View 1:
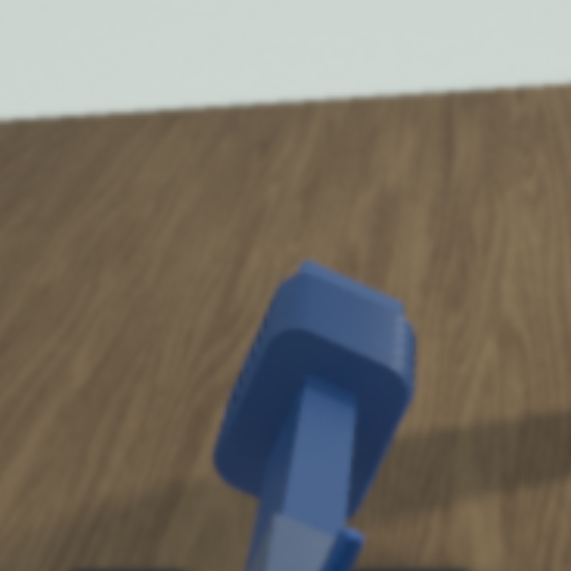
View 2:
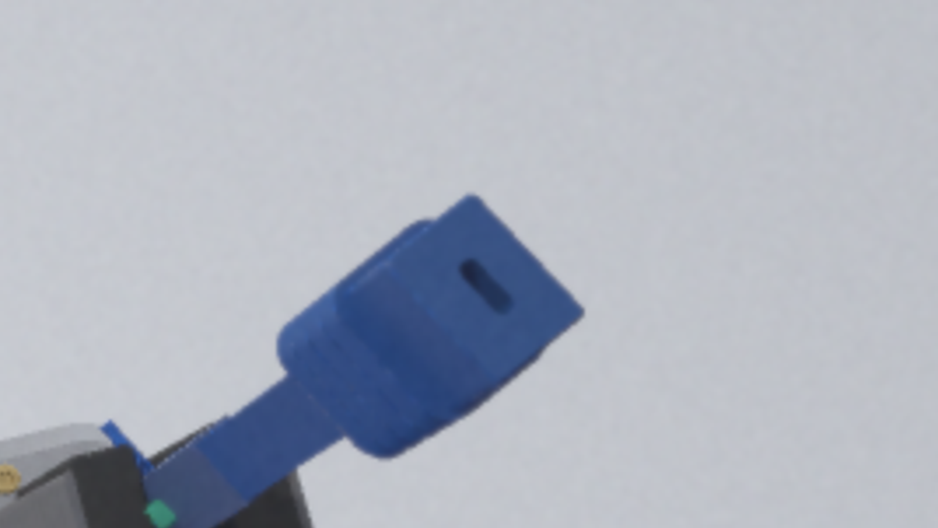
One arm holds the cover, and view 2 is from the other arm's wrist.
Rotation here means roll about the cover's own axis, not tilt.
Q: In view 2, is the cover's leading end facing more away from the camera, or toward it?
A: Toward

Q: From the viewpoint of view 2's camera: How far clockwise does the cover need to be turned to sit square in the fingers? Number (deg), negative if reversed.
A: 25
